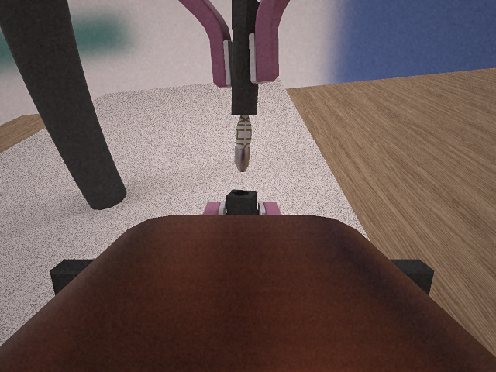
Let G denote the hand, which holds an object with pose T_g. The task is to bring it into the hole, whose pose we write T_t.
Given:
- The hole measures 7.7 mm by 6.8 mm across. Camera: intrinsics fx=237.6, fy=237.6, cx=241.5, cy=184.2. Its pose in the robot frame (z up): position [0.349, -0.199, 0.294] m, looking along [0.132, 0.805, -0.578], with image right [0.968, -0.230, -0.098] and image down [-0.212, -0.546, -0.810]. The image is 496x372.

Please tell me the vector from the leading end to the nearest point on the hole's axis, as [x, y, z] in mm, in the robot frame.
[-0.8, -1.4, 0.5]
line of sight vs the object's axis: 75.8°

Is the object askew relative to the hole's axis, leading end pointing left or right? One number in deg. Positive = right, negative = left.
-3.1
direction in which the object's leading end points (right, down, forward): [-0.04, 0.95, 0.30]

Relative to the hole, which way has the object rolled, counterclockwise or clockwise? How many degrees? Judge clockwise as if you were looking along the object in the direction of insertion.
Unclear from this view: probably between 28.0° clockwise and 4.0° counterclockwise. A closer look or another angle would help.
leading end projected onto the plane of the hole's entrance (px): [242, 192]
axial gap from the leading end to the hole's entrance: 10.1 mm
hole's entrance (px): [241, 193]
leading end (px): [242, 171]

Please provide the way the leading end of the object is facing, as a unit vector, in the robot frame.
[-0.20, -0.27, -0.94]
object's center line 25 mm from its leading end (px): [244, 114]

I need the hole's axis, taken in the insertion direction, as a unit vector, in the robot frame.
[-0.15, -0.29, -0.95]
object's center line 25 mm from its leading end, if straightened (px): [241, 114]
